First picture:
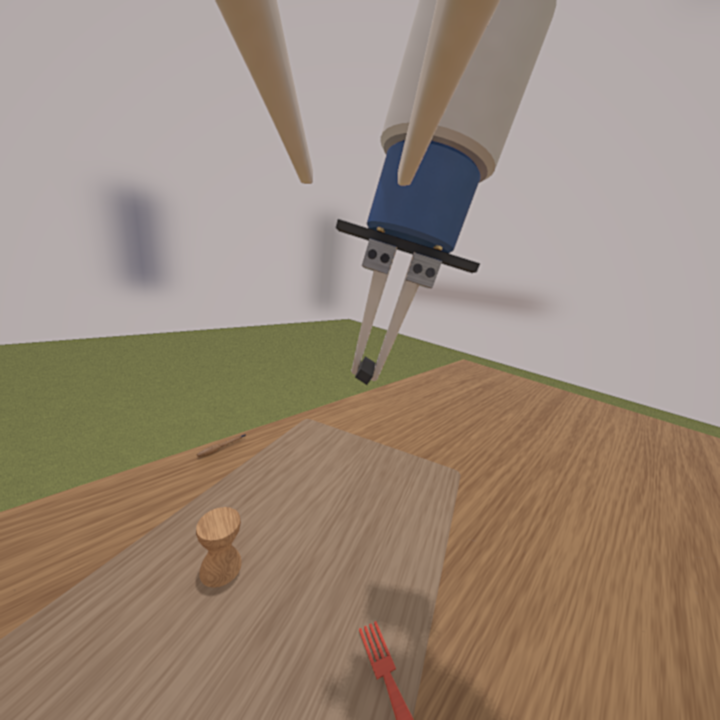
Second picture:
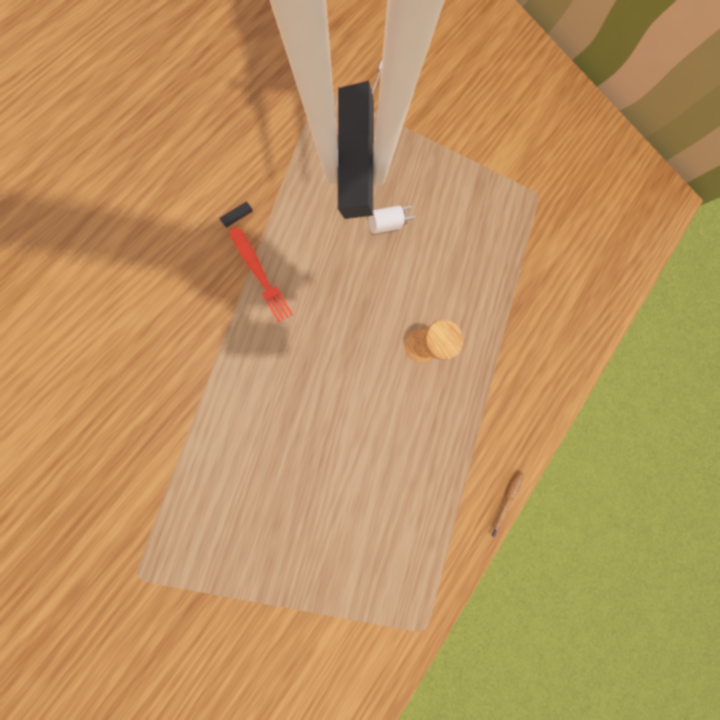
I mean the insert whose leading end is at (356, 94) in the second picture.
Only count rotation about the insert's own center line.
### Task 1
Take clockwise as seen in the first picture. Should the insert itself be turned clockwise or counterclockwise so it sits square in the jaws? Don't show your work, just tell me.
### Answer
counterclockwise
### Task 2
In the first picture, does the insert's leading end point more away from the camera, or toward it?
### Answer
toward
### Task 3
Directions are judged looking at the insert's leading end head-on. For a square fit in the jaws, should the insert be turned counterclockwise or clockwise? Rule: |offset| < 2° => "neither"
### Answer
counterclockwise
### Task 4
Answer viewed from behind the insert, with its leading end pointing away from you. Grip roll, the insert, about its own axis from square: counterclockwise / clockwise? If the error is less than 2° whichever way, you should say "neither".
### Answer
counterclockwise
